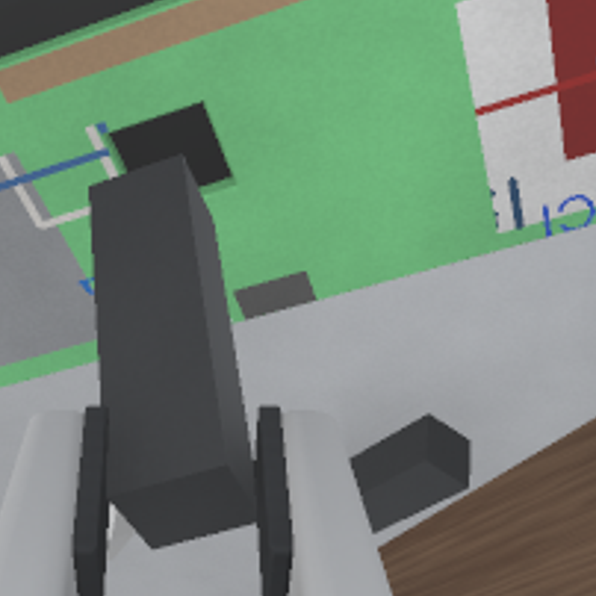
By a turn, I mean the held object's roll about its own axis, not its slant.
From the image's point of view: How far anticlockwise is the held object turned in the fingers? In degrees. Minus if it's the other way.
20
